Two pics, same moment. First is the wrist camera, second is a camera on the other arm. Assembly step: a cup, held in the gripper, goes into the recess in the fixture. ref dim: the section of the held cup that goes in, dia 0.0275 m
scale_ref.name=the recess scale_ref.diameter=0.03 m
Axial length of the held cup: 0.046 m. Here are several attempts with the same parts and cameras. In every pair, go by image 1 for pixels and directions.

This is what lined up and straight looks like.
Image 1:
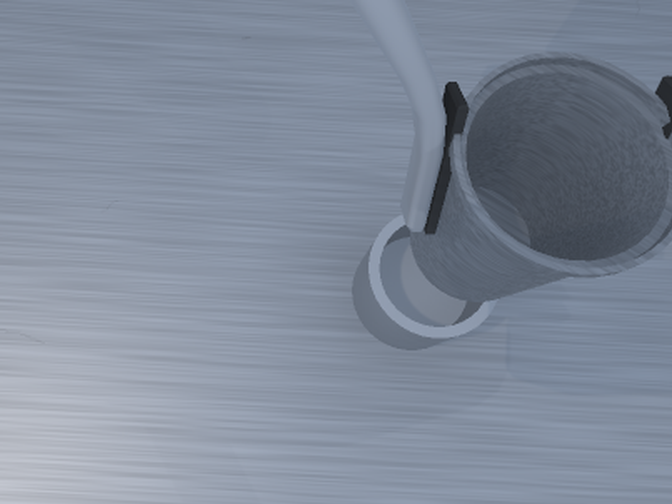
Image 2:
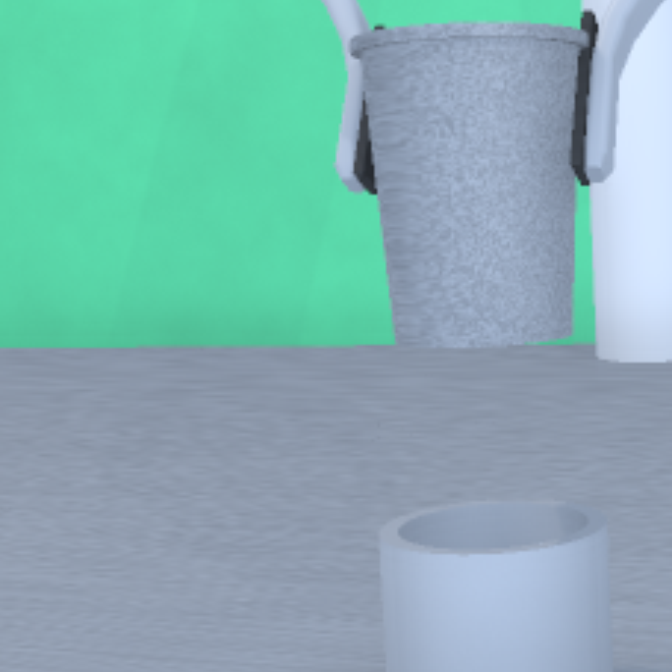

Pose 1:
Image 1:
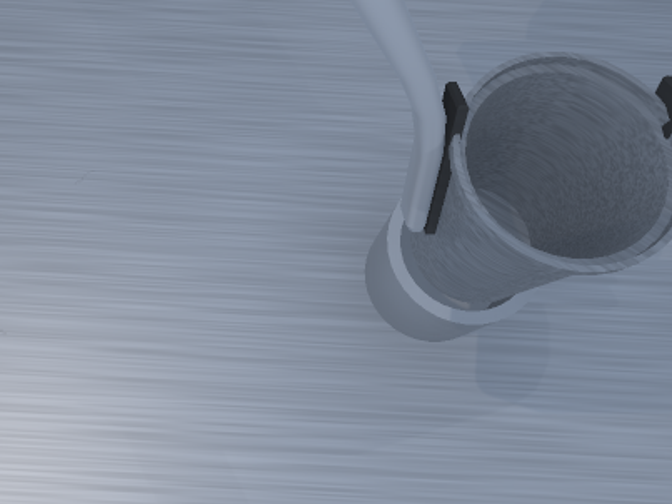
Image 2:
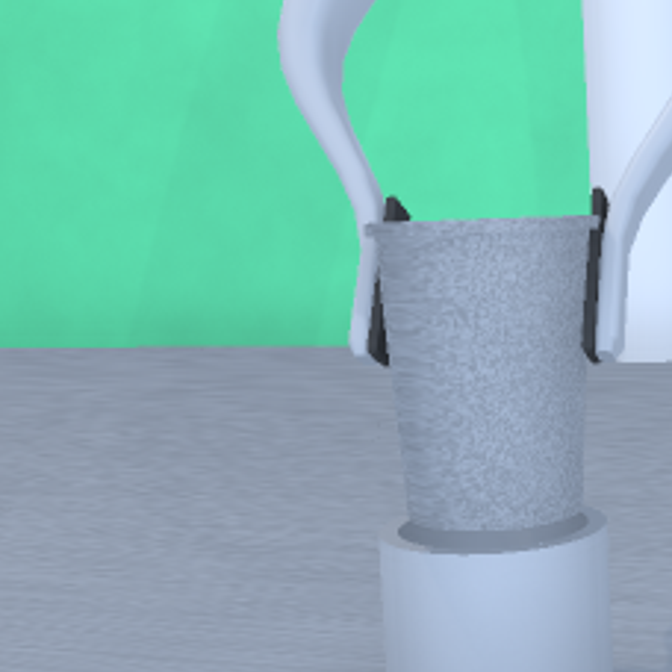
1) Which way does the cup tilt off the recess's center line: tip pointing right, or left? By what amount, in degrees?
0.0 degrees
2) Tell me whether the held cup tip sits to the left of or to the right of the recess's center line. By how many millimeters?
0.4 mm right
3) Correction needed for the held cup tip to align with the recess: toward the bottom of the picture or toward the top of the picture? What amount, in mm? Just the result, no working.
0.0 mm
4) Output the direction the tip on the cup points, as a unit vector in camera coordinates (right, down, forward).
[-0.02, 0.30, 0.95]

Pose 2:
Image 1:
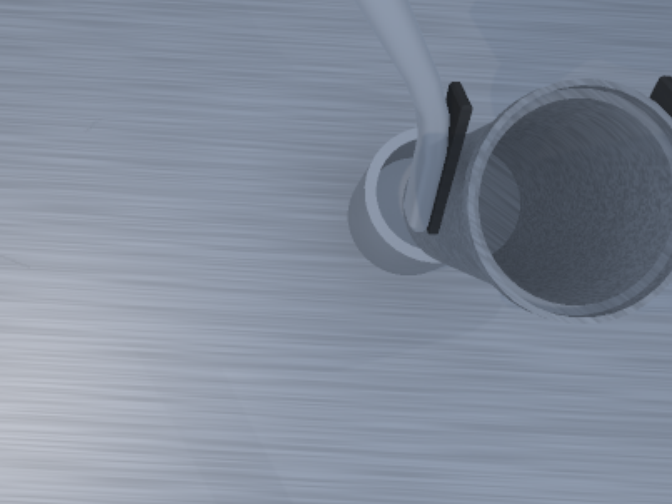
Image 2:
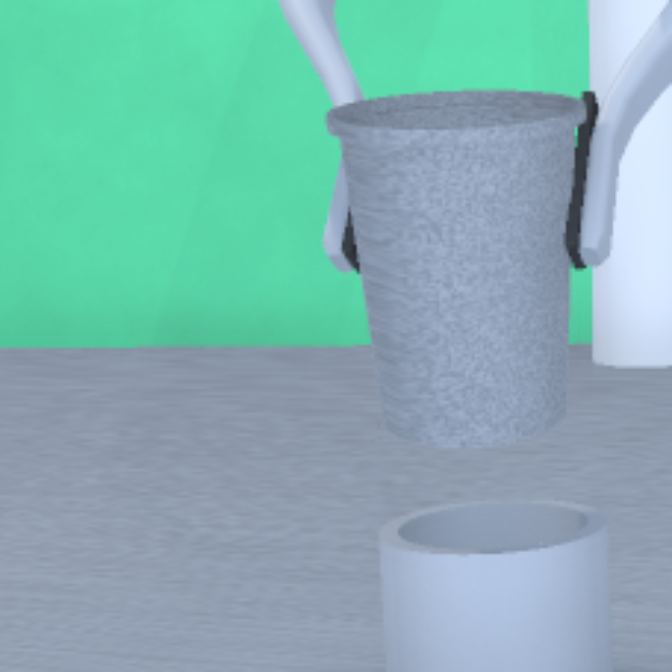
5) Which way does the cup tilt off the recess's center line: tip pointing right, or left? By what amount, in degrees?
3.8 degrees left
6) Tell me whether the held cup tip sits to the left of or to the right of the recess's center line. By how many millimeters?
0.6 mm right
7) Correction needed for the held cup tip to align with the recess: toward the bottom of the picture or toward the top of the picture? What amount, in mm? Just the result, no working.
7.3 mm up
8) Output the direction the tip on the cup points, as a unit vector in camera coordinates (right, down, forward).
[-0.09, -0.04, 1.00]
